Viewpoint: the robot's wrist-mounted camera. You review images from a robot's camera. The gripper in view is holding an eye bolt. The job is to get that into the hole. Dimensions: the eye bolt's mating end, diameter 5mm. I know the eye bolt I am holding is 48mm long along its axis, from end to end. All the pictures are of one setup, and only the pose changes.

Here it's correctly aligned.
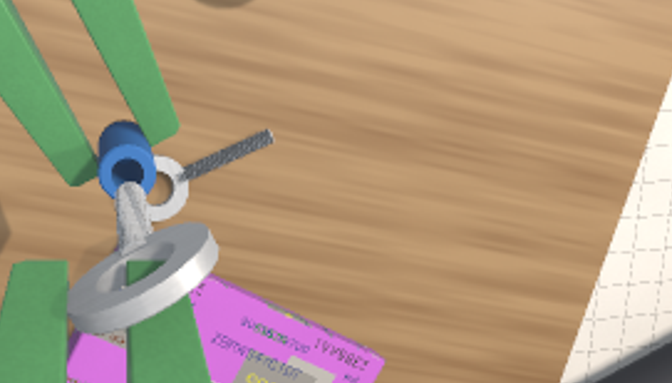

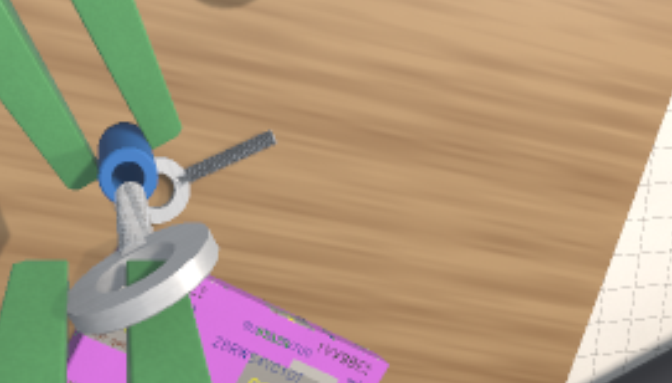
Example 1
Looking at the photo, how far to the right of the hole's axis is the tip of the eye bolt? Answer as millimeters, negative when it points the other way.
0

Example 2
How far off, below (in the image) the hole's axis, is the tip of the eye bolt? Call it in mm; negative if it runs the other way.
0
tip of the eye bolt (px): (130, 196)
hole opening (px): (128, 177)

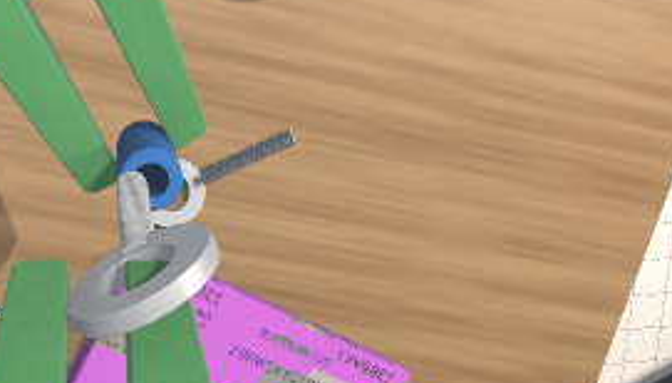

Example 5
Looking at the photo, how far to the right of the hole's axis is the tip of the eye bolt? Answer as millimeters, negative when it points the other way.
-3

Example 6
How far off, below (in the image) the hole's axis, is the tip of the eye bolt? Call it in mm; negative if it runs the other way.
1
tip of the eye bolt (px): (131, 185)
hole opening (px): (151, 180)

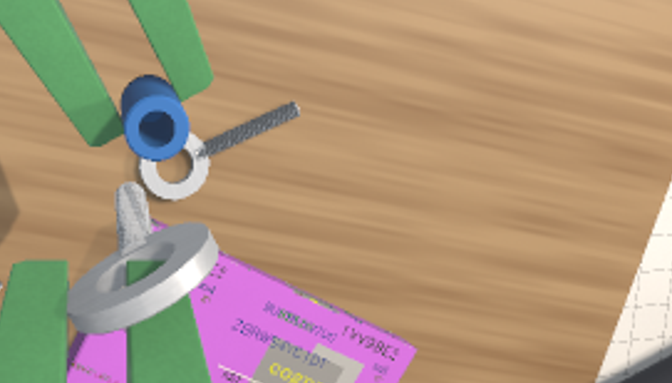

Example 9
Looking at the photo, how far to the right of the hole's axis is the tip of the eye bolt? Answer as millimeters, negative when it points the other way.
-4

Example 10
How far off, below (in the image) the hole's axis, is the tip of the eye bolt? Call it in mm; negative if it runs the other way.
11
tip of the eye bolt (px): (130, 196)
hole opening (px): (156, 129)

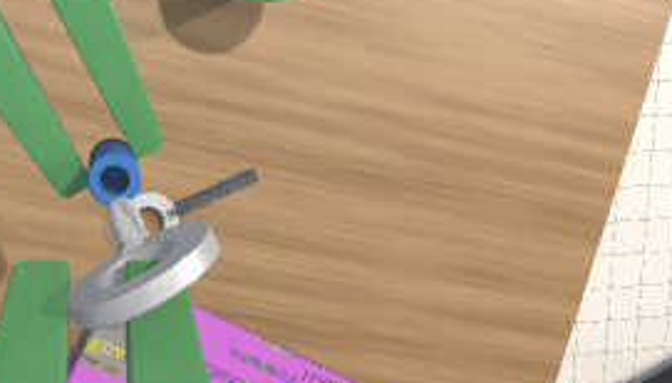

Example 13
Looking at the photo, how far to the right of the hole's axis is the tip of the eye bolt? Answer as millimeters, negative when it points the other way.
1

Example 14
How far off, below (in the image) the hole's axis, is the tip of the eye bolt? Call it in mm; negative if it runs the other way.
1
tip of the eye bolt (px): (123, 212)
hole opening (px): (114, 180)

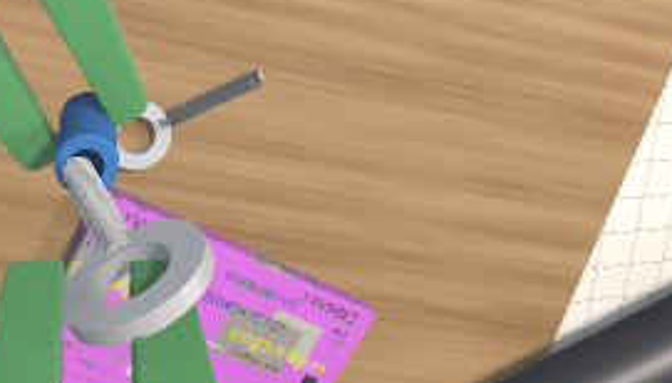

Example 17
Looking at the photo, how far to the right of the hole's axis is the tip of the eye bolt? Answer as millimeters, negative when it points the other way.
-1

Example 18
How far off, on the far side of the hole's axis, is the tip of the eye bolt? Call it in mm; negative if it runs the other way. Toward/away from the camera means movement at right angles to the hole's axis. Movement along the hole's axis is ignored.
1
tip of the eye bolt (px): (77, 171)
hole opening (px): (86, 166)

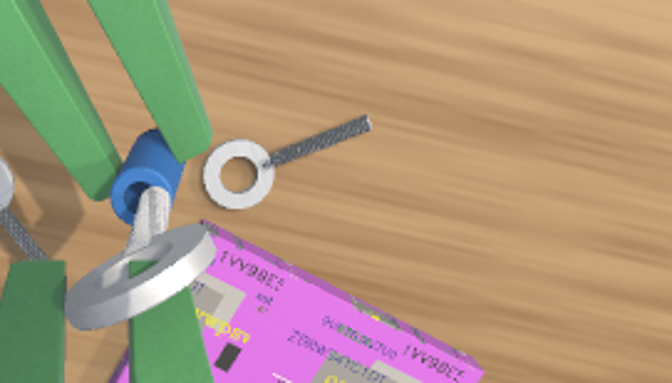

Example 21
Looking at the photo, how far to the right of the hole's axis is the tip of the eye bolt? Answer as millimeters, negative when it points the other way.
2

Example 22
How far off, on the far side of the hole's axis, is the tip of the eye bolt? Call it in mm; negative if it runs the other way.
-1
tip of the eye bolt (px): (155, 201)
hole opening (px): (140, 198)

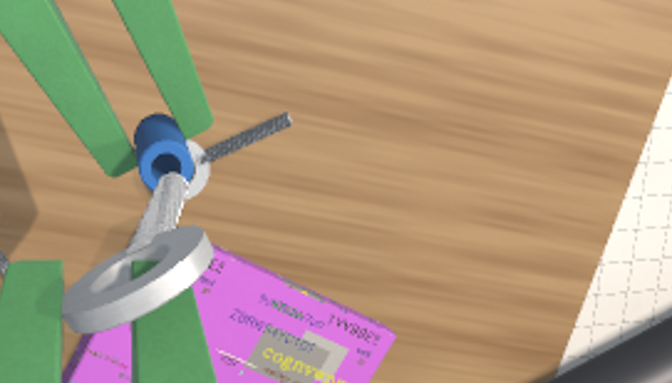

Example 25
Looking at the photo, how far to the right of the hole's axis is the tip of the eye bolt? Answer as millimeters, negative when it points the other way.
-1

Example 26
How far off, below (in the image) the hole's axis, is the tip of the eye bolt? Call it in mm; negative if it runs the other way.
-4
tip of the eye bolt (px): (173, 187)
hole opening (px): (166, 168)
